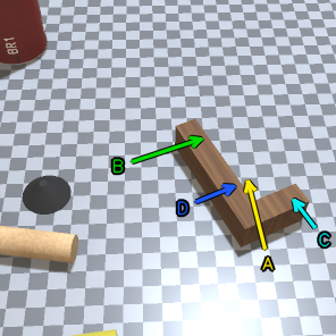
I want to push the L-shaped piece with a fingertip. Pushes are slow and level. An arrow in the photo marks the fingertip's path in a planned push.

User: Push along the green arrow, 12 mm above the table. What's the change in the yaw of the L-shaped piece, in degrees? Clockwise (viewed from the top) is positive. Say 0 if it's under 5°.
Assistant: 16
